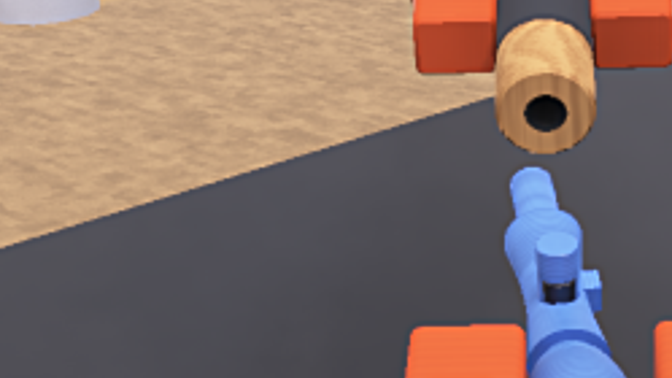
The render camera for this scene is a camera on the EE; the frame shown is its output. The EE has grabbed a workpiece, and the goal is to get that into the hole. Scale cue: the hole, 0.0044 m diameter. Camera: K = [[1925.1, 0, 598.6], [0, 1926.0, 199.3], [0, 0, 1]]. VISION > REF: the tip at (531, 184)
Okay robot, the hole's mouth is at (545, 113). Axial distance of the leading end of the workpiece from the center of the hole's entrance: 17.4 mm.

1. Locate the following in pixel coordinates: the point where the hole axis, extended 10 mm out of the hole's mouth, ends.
(547, 168)
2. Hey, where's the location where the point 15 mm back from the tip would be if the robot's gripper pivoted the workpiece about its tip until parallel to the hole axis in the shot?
(532, 282)
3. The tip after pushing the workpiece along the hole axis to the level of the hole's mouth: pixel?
(529, 86)
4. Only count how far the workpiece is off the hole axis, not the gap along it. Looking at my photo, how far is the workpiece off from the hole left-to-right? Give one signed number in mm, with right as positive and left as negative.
-1.5 mm
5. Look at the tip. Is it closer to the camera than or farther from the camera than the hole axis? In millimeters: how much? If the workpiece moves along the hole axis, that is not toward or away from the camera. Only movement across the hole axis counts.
3.2 mm closer
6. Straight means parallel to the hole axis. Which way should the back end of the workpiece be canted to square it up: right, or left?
It should be canted left.
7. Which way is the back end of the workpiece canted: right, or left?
It's canted right.
